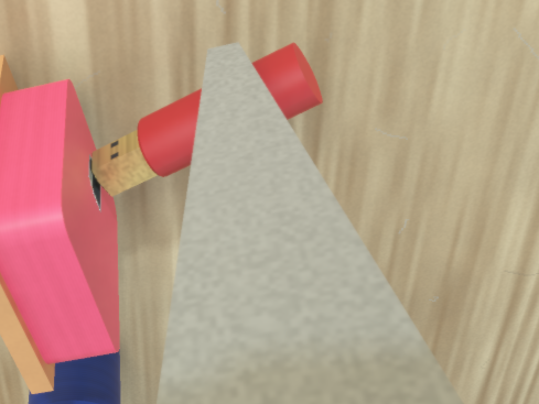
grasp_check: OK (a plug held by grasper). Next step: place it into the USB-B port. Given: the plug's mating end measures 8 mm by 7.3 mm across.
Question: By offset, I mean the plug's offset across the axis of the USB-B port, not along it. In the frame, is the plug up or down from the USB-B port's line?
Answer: It's up from the line in the frame.
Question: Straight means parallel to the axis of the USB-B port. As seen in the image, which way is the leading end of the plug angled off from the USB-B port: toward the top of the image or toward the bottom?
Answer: bottom
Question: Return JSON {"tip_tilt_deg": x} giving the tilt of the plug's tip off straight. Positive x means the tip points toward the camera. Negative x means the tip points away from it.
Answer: {"tip_tilt_deg": -13.9}
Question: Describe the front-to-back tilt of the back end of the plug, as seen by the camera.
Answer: Leaning toward the camera
